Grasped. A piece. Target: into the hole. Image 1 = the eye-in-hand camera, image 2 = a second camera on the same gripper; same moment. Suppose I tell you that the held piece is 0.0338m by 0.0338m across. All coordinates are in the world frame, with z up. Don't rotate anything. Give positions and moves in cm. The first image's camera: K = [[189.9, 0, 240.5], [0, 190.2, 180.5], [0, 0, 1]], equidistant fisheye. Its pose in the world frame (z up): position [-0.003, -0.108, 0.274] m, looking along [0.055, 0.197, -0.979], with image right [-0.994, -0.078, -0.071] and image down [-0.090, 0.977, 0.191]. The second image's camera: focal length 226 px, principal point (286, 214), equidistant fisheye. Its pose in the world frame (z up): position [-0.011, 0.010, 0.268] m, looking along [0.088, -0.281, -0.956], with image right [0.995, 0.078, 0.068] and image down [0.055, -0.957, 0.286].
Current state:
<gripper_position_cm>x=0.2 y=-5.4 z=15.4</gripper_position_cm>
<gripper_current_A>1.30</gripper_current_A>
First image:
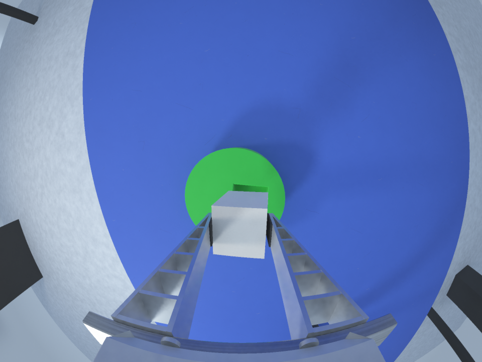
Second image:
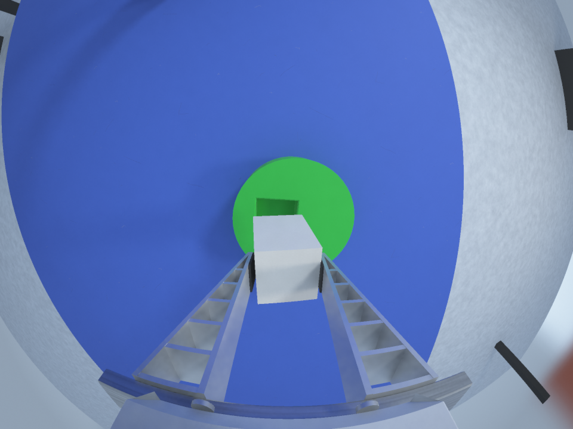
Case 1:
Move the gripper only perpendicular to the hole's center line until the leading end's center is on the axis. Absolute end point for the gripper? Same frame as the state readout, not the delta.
x=0.1 y=-5.1 z=15.4
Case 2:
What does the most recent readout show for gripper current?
1.30 A
